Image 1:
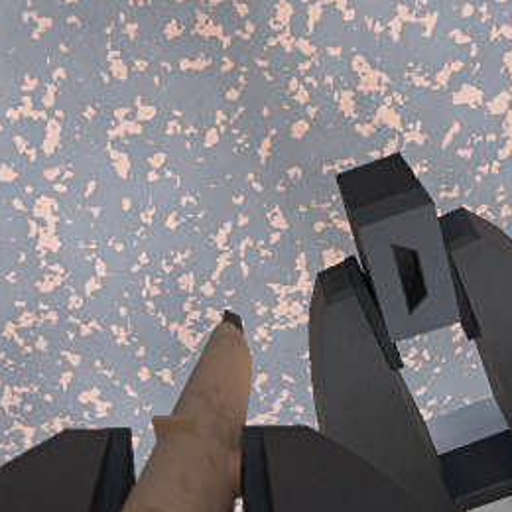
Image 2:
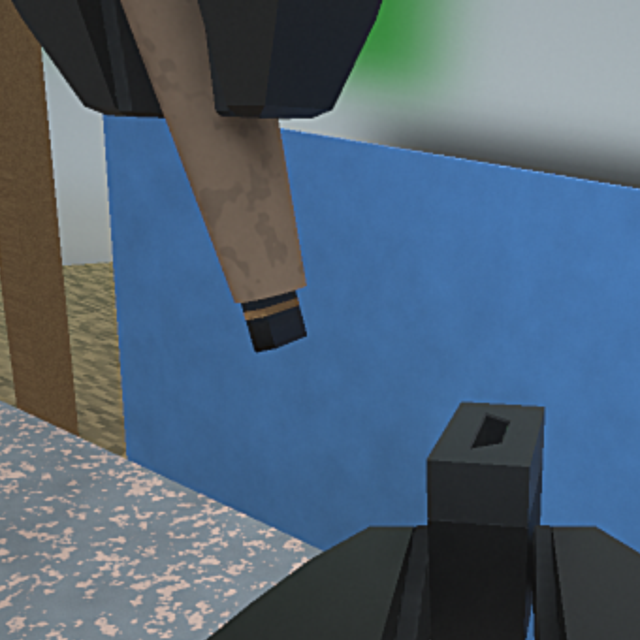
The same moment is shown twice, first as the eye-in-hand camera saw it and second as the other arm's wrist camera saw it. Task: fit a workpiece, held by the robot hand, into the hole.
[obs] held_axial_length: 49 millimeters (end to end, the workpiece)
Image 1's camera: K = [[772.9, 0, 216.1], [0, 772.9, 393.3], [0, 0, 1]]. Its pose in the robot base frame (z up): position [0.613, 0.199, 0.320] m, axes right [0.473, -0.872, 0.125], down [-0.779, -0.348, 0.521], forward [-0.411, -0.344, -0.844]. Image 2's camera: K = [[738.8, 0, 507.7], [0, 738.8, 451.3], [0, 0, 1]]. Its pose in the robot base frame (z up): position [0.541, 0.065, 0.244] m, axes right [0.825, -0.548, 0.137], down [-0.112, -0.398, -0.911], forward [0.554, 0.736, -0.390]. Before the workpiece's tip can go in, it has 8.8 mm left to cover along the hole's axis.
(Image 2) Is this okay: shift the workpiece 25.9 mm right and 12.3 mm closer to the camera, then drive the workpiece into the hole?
Not yet. Swing the workpiece's tail end 10° right and 4° closer to the camera, pivoting on its tip. Roll it 11° counterclockwise, as seen from its tail end. Then make that move, and push it straight in.
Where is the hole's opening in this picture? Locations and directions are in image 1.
[411, 276]
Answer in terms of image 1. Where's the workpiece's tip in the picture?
[237, 336]
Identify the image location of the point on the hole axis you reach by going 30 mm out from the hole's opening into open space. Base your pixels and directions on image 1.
[463, 377]
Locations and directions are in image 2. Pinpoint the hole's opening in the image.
[491, 430]
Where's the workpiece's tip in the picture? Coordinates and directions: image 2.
[285, 343]
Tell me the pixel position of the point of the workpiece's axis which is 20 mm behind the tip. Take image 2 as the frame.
[243, 184]
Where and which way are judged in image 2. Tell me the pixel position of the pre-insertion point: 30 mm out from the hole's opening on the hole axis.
[494, 178]
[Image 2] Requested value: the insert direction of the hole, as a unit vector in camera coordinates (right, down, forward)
[-0.02, 0.93, 0.37]
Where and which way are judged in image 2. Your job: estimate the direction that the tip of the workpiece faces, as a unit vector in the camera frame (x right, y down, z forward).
[0.16, 0.93, 0.33]
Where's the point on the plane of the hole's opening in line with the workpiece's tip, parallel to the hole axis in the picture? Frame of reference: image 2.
[291, 406]
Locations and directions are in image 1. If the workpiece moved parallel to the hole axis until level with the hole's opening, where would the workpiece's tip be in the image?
[236, 310]
